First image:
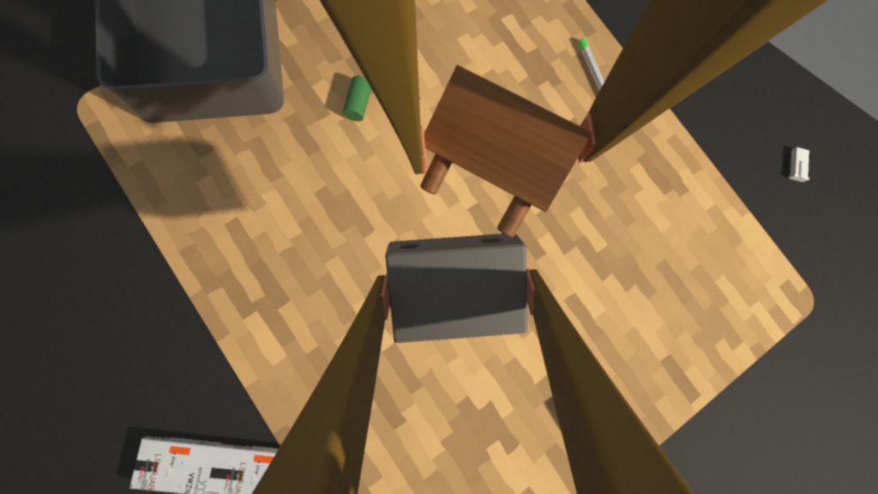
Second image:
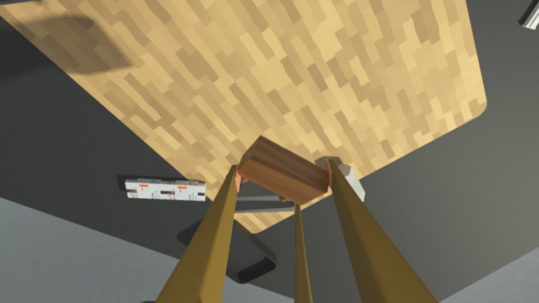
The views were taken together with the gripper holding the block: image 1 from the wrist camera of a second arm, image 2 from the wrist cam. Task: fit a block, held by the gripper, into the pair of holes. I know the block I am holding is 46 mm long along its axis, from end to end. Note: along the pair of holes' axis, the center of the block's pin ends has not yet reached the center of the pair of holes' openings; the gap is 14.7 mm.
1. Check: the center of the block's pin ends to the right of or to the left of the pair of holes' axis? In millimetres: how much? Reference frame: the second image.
4 mm right

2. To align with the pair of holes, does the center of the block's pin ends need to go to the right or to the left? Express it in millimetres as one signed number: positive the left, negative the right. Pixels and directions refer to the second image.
4

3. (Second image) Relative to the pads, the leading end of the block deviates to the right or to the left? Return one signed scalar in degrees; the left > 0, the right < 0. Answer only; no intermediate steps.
30.3

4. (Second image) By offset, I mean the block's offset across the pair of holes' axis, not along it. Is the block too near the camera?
Yes

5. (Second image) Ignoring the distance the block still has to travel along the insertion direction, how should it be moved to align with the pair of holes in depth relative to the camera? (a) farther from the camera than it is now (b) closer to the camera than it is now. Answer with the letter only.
a

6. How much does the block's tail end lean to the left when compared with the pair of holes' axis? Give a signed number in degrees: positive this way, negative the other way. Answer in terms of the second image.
-28.9

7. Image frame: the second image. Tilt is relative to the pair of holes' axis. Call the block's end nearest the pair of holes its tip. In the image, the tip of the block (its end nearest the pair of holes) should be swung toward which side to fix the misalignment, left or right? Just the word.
right

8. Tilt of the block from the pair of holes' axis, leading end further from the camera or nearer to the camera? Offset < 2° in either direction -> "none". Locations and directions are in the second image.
Further

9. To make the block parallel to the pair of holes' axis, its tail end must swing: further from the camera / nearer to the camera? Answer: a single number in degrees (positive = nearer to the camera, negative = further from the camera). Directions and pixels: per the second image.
-9.7

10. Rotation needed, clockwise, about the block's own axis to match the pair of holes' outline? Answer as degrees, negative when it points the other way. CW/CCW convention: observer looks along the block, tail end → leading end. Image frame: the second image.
-16.5

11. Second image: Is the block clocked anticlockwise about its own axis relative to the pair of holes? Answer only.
No

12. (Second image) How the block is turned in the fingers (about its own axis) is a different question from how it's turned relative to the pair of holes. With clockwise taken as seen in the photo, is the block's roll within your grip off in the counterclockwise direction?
No

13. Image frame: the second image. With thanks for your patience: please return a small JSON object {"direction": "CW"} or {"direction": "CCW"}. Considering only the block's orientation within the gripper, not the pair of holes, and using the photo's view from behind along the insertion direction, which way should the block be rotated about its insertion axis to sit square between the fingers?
{"direction": "CCW"}
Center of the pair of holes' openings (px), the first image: (450, 242)
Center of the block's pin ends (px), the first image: (465, 211)
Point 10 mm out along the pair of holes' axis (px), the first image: (449, 219)
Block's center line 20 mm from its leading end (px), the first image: (490, 165)
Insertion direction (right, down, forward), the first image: [0.07, 0.96, 0.27]
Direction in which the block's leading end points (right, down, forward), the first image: [-0.45, 0.86, 0.25]
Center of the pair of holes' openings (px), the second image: (257, 184)
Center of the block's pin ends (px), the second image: (263, 187)
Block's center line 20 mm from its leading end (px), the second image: (275, 178)
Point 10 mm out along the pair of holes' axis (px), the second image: (255, 179)
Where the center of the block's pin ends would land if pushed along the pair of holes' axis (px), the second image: (264, 195)
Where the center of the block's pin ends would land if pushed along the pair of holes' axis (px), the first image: (467, 247)
